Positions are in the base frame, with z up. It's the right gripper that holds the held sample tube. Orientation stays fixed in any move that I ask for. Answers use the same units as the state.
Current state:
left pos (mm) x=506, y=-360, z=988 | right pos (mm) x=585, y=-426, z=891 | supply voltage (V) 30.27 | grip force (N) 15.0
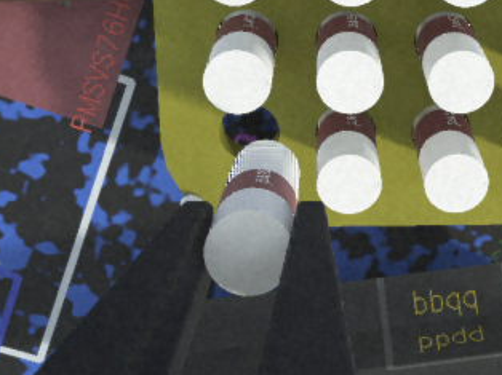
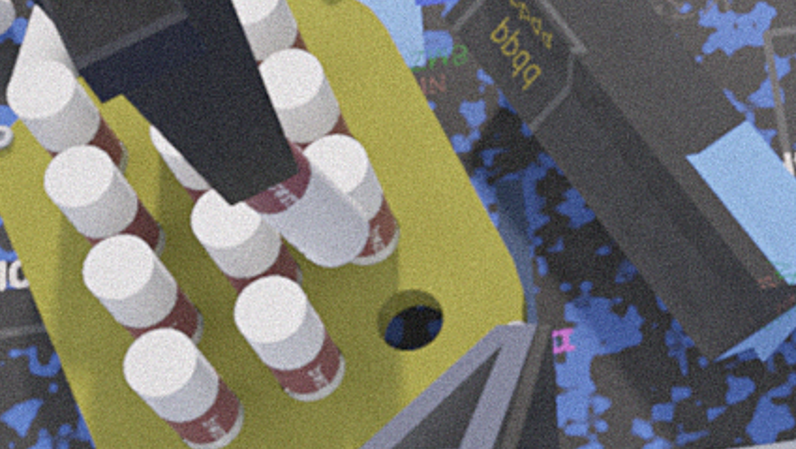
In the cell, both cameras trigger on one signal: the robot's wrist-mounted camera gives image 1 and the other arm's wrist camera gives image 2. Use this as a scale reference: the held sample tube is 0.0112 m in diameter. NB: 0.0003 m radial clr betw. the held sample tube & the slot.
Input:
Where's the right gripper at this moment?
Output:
x=585, y=-426, z=891

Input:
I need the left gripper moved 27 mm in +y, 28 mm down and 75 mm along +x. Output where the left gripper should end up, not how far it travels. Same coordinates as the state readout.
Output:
x=581, y=-333, z=960

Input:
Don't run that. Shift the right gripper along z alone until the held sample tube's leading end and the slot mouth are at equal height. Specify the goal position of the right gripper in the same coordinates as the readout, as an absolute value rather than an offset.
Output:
x=585, y=-426, z=863
